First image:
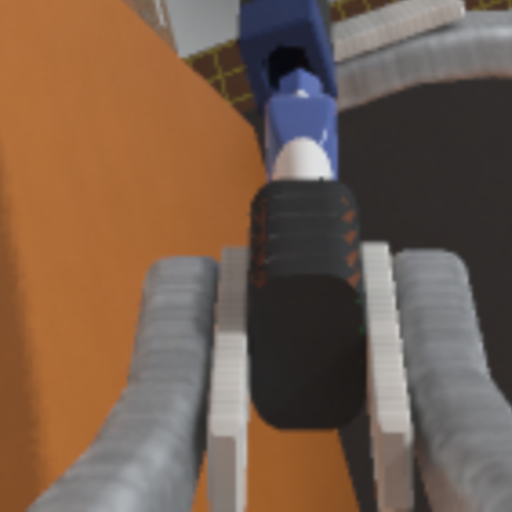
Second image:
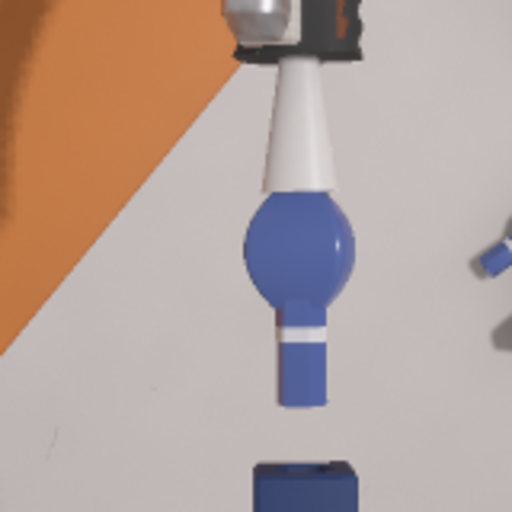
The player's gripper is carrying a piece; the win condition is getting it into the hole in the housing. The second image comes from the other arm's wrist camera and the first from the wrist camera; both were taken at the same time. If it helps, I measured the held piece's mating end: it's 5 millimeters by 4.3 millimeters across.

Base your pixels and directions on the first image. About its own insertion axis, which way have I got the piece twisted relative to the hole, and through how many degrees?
Clockwise, through 16 degrees.

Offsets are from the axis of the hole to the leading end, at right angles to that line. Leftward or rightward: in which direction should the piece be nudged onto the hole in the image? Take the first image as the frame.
Leftward
